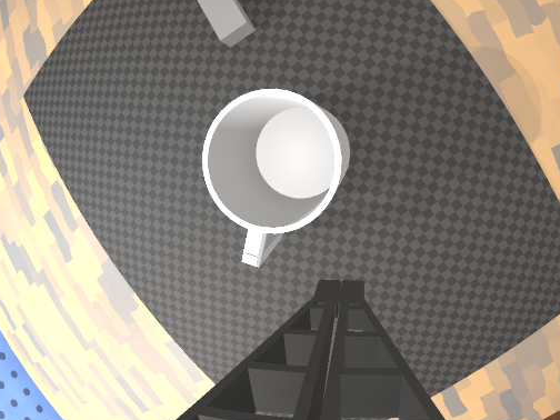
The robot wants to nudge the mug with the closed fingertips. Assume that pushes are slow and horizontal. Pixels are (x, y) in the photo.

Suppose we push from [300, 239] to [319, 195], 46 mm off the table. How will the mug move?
It slides, and turns counterclockwise by about 15° (seen from above).

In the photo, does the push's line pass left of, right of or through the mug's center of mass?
Right of it

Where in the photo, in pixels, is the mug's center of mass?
[287, 164]

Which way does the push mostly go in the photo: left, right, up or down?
up
